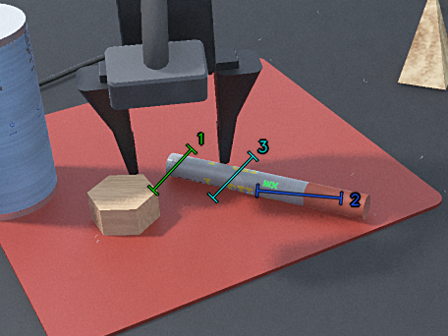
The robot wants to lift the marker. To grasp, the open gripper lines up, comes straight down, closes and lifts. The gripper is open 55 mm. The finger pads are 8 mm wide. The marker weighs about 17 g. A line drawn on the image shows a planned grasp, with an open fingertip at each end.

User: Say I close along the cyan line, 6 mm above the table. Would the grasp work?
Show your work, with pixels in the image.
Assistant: Open fingertips: (212, 197) and (253, 156)
Way in: clear.
The fingers overlap it by 10 mm from their tips.
Width at the pads: 15 mm
Once gripped, the pads press on it head-on.
Weight: about 17 g
Center of mass: (265, 185), 25 mm horizontally from the middle of where it's gripped
The pads can hold that.
Answer: Yes.
